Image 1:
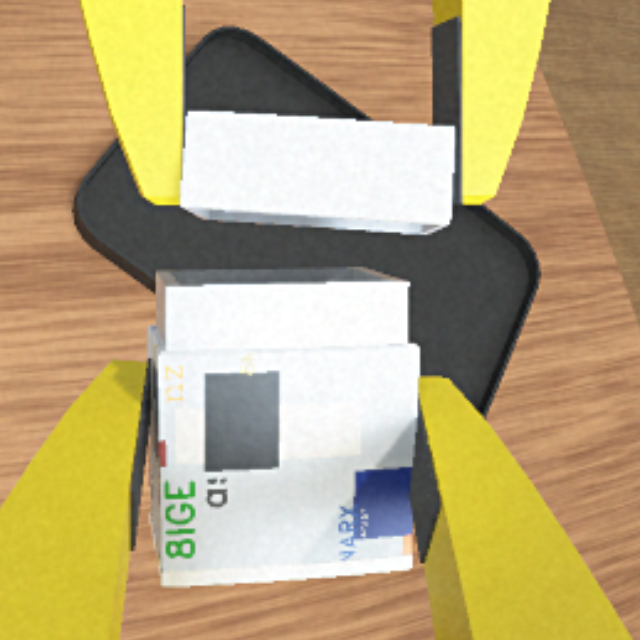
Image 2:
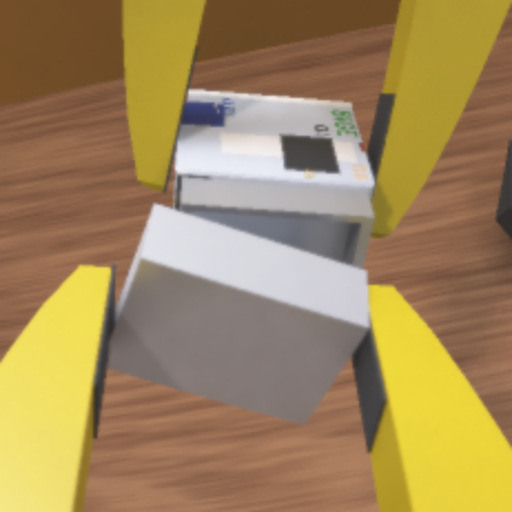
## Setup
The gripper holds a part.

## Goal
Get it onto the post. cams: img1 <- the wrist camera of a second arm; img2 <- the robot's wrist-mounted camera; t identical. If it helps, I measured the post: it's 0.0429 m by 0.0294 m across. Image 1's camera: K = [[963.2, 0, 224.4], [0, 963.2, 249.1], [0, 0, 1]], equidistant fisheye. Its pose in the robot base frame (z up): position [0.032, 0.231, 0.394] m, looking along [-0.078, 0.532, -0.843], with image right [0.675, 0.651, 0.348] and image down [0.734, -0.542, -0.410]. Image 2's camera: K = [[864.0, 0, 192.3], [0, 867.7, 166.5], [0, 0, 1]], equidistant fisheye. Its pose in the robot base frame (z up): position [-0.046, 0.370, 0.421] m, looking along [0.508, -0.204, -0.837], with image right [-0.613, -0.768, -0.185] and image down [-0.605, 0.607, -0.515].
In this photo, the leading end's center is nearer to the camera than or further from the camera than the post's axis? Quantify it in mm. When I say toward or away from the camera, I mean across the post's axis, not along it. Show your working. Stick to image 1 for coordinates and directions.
Image 1: leading end at (315, 222), post at (274, 276)
Image 2: leading end at (236, 292), post at (270, 264)
Let g be the gap along the axis, d the offset away from image 1's camera, and s the offset to the right in image 1
s ≈ 7.7 mm
In image 1 it looks 10.2 mm out along the axis: 1.0 g + 0.1 d = 10.2
In image 2 it looks 5.3 mm out along the axis: 0.6 g + 0.74 d - 0.31 s = 5.3
Solving: g = 10.0 mm, d = 2.3 mm
Answer: Further, 2.3 mm
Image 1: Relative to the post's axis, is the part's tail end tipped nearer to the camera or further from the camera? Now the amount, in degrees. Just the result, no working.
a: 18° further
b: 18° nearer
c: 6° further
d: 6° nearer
c
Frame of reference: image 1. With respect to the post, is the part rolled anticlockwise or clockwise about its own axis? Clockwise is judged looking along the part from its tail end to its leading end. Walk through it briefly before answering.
Across its leading end, its midline runs from (192, 214) to (438, 230)
Matched to the post, that would run from (192, 212) to (431, 231)
So it's rolled about 14° clockwise
Answer: Clockwise
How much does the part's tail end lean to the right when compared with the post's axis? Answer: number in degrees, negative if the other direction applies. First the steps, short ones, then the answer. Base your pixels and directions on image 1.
Leading end at (315, 222)
10 mm back along its center line: (318, 169)
If it were straight, that would be at (315, 169)
The difference has a component of 3.6 px to the right
At about 5.28 px/mm, that's 3.6 / 5.28 = 0.7 mm
Its tail end leans asin(0.7 / 10) = 4° that way, so its leading end points to the left
Answer: 4
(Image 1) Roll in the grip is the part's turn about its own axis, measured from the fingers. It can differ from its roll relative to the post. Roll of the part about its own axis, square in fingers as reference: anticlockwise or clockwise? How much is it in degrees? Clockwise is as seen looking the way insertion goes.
Clockwise, 13°
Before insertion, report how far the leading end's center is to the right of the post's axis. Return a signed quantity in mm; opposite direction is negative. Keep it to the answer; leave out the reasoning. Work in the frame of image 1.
7.7
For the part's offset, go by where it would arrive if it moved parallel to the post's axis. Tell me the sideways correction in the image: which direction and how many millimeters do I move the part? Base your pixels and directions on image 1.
Left, 7.7 mm
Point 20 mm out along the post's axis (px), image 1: (274, 169)
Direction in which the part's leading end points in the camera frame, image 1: [-0.07, 1.00, -0.03]
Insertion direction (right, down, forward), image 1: [0.00, 1.00, 0.07]
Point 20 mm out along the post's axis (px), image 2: (275, 322)
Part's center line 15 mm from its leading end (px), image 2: (230, 342)
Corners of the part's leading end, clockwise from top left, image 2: (154, 202), (366, 270), (306, 368), (115, 311)
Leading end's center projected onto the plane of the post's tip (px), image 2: (235, 264)
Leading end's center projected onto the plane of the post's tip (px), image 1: (315, 274)
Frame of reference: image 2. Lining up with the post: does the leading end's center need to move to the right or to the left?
Right
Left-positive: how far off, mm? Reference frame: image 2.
8.0 mm
